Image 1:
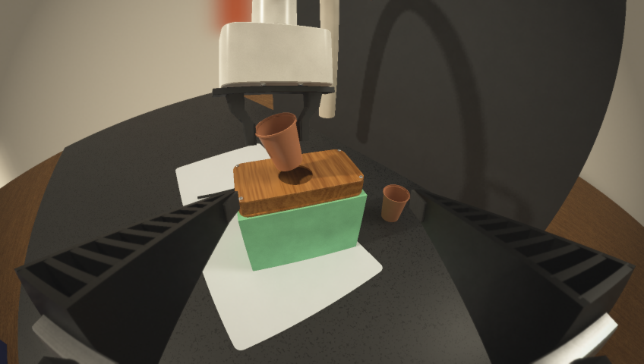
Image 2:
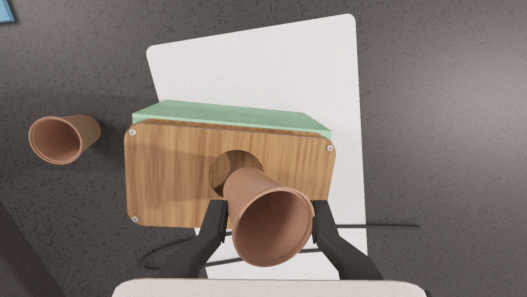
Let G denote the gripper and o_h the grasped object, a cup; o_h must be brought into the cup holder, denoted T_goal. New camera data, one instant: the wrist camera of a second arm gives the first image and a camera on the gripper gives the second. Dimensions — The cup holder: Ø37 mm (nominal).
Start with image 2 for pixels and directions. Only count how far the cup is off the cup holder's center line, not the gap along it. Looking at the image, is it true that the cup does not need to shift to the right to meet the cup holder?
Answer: Yes

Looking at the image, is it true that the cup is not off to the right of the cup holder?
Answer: No

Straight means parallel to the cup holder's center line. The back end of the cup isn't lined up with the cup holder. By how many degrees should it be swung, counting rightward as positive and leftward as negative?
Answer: -16°

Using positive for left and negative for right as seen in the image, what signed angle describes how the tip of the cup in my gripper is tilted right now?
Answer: 16°

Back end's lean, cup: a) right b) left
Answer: a

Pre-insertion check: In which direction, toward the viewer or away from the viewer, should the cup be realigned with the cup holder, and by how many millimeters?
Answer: Toward the viewer, 2.4 mm
